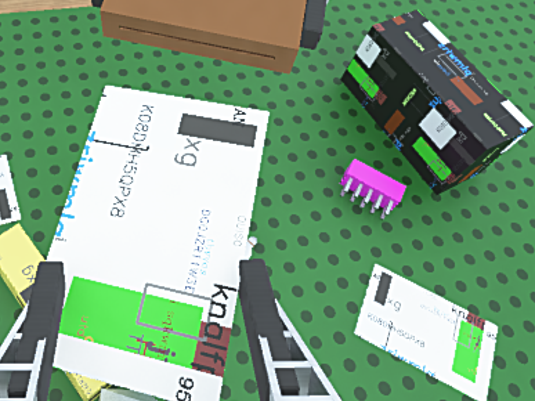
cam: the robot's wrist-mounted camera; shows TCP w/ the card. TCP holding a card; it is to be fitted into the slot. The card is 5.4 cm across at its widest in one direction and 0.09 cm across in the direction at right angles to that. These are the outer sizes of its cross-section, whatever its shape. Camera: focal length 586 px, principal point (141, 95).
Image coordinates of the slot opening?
(195, 42)

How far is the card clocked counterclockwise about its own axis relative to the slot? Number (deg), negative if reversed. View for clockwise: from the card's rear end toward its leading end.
6

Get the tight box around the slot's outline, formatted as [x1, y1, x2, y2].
[123, 27, 270, 58]

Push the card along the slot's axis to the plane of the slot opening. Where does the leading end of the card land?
(200, 39)

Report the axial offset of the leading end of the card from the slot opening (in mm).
24

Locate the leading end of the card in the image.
(184, 98)

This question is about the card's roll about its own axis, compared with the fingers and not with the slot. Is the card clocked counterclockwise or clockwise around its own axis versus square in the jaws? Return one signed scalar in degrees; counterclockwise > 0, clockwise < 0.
6

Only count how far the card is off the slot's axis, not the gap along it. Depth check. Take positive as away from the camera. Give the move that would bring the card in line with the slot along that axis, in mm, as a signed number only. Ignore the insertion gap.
+2

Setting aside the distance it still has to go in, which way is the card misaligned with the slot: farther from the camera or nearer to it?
Nearer
